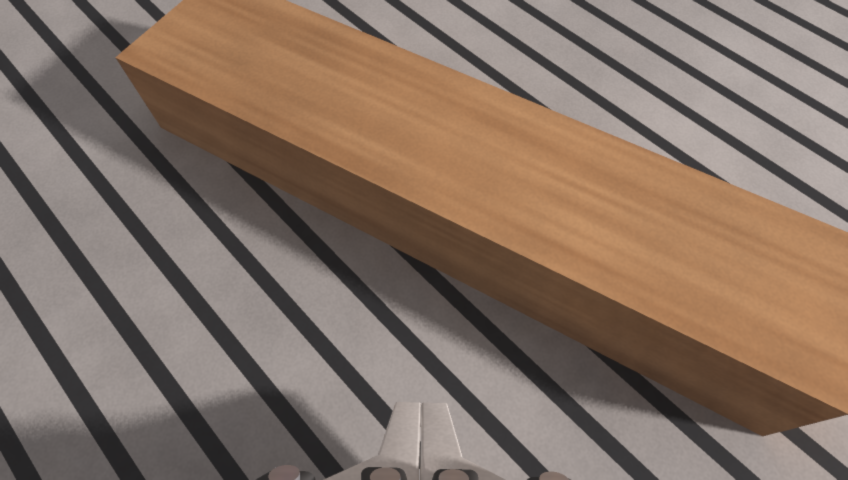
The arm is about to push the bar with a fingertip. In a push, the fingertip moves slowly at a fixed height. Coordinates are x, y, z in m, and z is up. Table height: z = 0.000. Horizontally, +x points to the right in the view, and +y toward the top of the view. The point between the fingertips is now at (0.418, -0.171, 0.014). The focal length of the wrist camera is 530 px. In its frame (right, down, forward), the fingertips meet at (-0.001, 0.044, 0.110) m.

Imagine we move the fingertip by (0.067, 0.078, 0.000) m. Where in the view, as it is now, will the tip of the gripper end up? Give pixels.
(661, 152)

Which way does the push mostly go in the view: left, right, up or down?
up

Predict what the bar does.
It slides, and turns counterclockwise by about 35° (seen from above).

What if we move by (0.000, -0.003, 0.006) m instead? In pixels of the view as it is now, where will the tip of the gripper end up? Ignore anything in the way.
(420, 465)

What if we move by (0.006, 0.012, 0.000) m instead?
(447, 395)

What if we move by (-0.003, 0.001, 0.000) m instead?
(406, 448)

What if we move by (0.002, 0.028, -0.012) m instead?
(428, 340)
